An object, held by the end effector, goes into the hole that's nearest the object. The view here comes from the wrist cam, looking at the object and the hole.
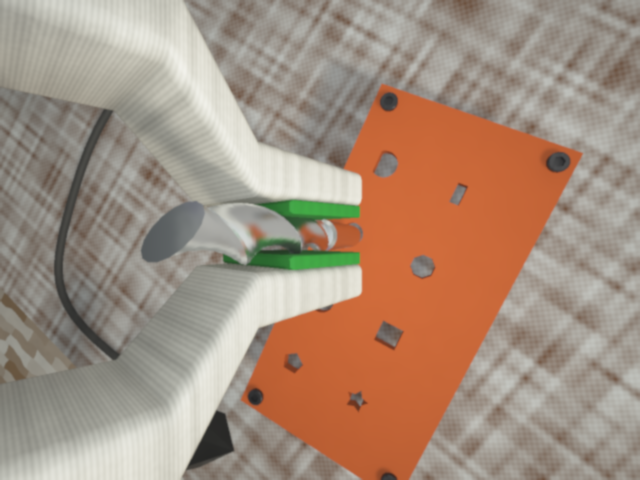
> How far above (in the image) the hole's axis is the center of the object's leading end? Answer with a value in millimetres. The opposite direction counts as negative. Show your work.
Leading end at (350, 236), hole at (352, 233)
Gap along the axis ≈ 6.6 mm
Pushed straight in, it lands at (353, 236)
Its miss has a component of 2.4 px toward the bottom of the picture
Scale that way ≈ 2.67 px/mm
Offset = 2.4 / 2.67 = 0.9 mm
So: -0.9

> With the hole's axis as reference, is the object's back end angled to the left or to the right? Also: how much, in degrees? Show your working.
Leading end at (350, 236)
50 mm back along its center line: (311, 235)
If it were straight, that would be at (308, 235)
The difference has a component of 2.9 px to the right
At about 4.46 px/mm, that's 2.9 / 4.46 = 0.7 mm
Its back end leans asin(0.7 / 50) = 1° that way, so its leading end points to the left
So: right, 1 degree

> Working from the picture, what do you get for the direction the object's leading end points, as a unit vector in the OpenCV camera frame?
[0.25, -0.01, 0.97]

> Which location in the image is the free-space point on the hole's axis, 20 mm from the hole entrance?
(341, 233)

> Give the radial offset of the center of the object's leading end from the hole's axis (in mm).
1.0 mm

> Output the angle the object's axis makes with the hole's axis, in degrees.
1 degree
